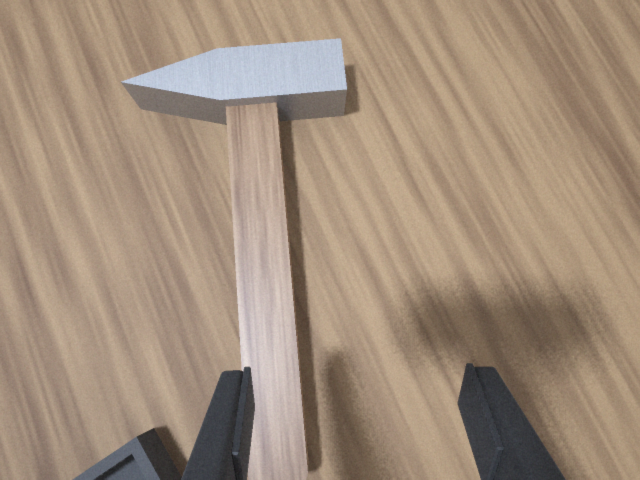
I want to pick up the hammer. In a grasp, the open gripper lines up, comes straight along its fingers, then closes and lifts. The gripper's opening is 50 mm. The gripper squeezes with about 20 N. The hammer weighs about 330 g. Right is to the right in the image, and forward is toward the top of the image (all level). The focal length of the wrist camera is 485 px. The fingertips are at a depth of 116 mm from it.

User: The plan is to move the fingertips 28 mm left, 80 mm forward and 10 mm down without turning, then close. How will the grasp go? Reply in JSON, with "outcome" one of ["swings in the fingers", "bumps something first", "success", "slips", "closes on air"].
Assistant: {"outcome": "closes on air"}

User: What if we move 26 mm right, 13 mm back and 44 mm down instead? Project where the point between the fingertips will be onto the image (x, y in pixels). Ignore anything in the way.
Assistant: [427, 414]
